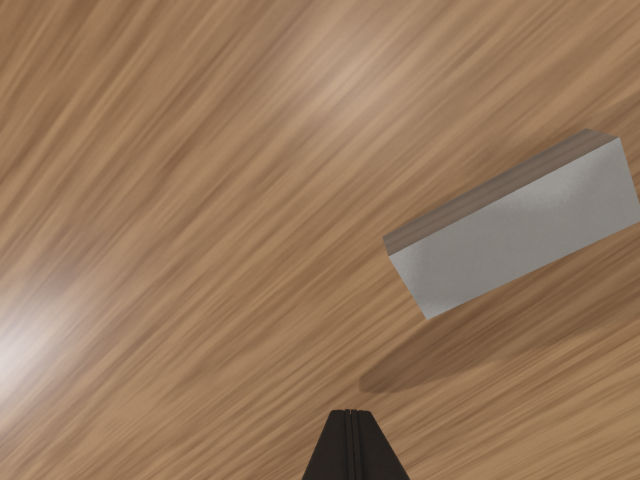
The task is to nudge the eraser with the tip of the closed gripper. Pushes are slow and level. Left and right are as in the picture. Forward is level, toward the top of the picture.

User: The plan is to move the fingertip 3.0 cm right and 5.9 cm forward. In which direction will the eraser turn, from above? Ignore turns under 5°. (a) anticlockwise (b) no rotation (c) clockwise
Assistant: c
